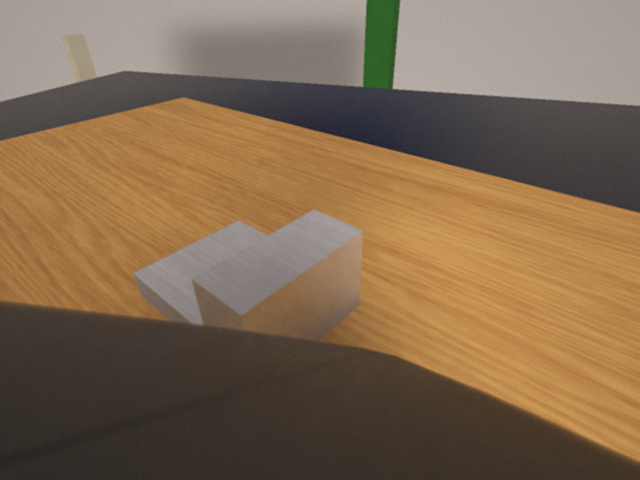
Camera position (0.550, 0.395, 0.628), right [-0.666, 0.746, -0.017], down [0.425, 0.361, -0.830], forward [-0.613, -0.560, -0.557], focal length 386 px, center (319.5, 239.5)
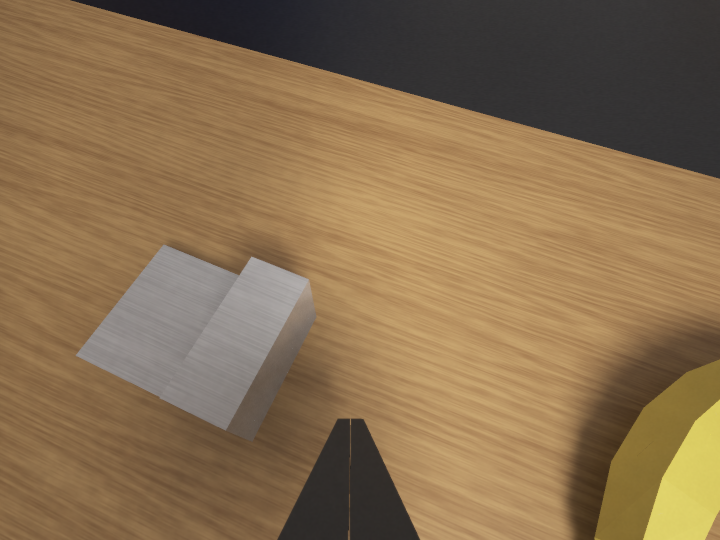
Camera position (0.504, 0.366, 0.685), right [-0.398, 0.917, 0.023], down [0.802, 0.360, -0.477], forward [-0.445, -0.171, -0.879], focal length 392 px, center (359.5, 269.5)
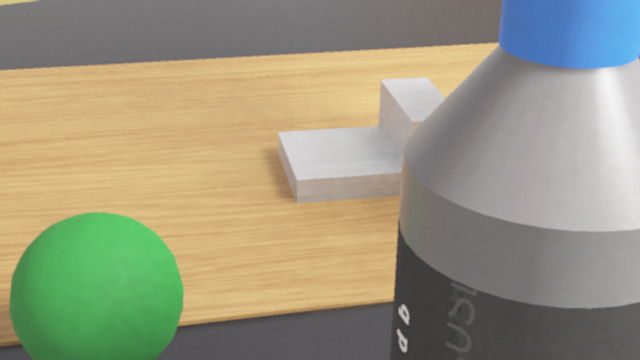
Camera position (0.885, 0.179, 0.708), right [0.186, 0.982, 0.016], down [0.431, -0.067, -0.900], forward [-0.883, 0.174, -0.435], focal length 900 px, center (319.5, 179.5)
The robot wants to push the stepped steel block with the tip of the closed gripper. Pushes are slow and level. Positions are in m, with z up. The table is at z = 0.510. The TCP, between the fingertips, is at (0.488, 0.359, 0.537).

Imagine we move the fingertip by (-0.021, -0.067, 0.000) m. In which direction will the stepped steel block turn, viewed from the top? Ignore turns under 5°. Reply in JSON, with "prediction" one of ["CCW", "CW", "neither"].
{"prediction": "CCW"}
